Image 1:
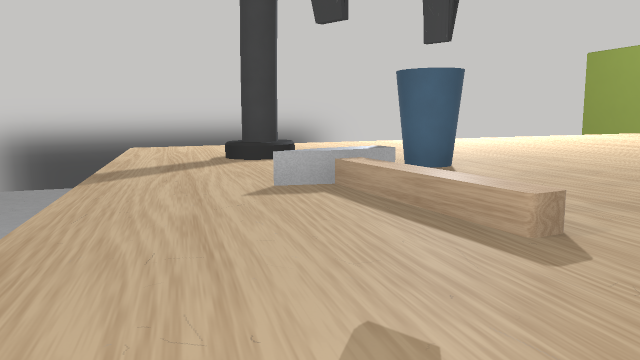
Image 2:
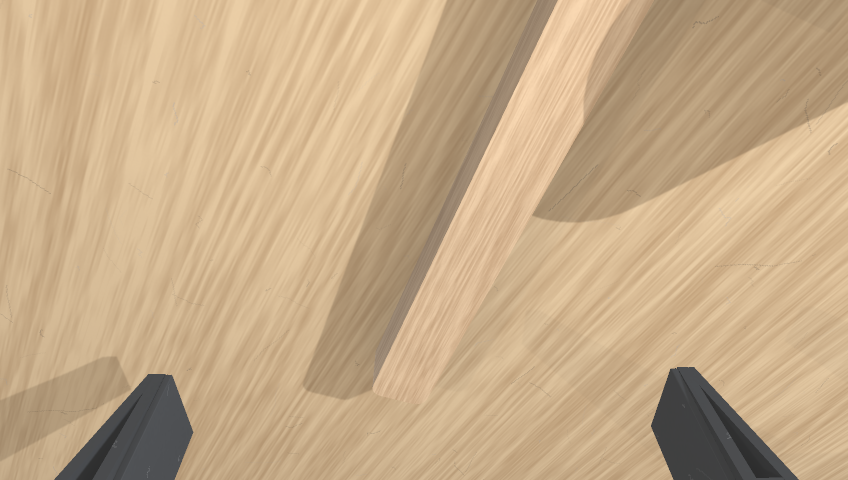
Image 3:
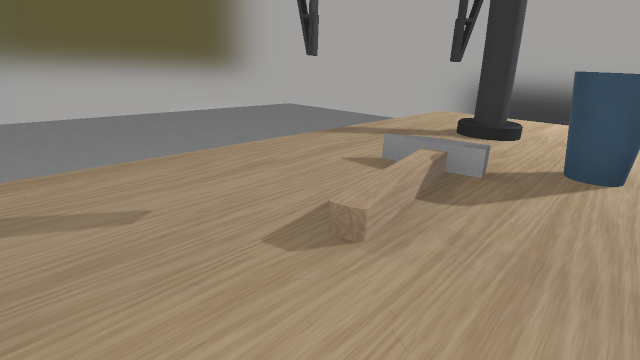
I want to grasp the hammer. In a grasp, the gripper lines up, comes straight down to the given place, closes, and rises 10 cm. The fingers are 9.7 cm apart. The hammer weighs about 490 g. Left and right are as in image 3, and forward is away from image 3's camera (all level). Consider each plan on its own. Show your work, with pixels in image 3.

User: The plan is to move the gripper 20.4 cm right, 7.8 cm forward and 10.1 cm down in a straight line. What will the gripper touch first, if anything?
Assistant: Path of the gripper's tip: [381, 58] to [563, 174]
Height above the table: 9.9 cm to -0.1 cm
After 14.3 cm, a finger hits the cup at [593, 72].
Answer: The cup

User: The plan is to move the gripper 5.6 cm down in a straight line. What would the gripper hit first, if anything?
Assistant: Path of the gripper's tip: [381, 58] to [374, 135]
Height above the table: 9.9 cm to 4.3 cm
Nothing is in the way.
Answer: Nothing

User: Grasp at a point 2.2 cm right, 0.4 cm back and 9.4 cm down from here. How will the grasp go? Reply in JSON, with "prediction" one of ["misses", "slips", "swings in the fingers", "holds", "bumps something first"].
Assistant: Open fingertips: [337, 179] and [463, 191]
Their height above the table: 0.6 cm
Way in: clear.
The fingers overlap it by 1.4 cm from their tips.
Width at the pads: 3.2 cm
Once gripped, the pads press on it about 10° from head-on.
Weight: about 490 g
Center of mass: [438, 156], 8.8 cm horizontally from the middle of where it's gripped
That's more twist than the pads can resist.
Answer: {"prediction": "swings in the fingers"}

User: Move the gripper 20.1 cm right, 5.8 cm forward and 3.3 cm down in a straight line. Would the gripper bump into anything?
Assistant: Path of the gripper's tip: [381, 58] to [591, 108]
Height above the table: 9.9 cm to 6.6 cm
After 14.2 cm, a finger hits the cup at [607, 72].
Answer: Yes

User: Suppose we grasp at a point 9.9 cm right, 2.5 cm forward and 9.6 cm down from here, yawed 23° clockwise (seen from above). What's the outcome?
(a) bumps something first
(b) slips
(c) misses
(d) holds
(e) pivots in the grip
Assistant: Open fingertips: [426, 170] and [545, 193]
Their height above the table: 0.3 cm
Way in: a finger hits the hammer at [430, 151].
Answer: a

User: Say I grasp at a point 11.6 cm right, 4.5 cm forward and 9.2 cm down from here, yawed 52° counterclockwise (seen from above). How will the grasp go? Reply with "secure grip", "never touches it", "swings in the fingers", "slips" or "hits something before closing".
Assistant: Open fingertips: [466, 180] and [513, 163]
Their height above the table: 0.7 cm
Way in: clear.
The fingers overlap it by 1.9 cm from their tips.
They meet a corner or a slope.
That's too steep for friction to hold.
Answer: slips
